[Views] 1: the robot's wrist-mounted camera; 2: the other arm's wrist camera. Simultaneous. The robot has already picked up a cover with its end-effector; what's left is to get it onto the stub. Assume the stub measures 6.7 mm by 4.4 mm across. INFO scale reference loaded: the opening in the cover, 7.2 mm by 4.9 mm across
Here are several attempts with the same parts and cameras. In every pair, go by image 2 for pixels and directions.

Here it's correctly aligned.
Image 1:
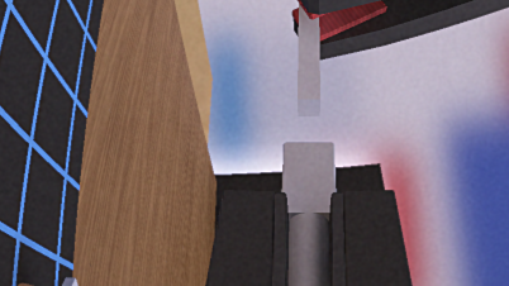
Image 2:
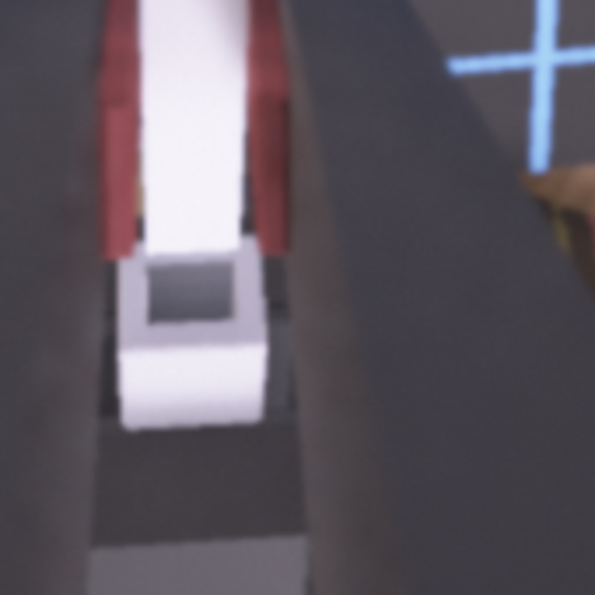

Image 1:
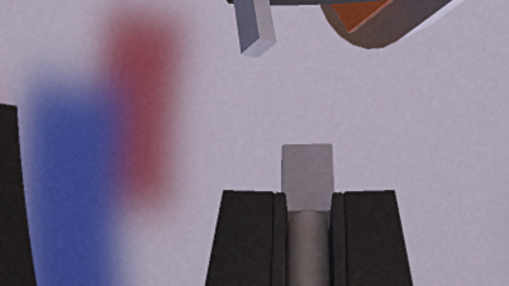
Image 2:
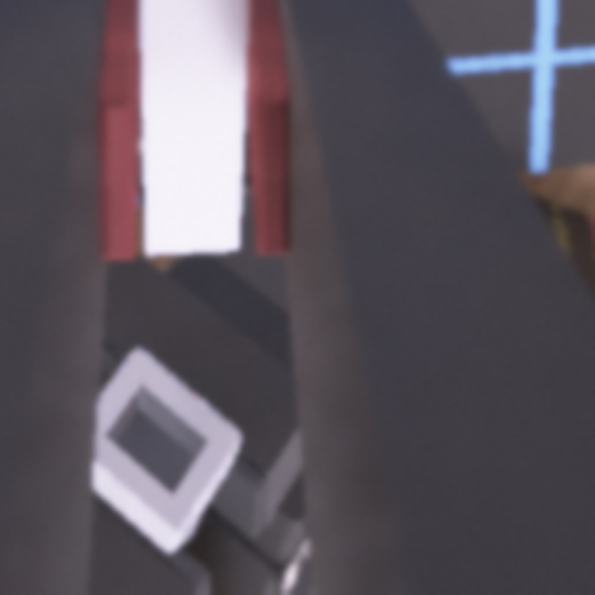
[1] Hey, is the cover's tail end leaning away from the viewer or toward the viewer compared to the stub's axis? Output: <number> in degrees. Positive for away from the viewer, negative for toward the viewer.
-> 14

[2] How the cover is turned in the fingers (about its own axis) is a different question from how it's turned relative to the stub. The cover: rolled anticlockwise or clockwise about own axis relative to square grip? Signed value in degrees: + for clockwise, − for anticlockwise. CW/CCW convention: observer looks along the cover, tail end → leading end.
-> -1

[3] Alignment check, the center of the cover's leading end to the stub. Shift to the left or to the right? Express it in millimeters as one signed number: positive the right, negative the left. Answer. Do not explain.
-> 3
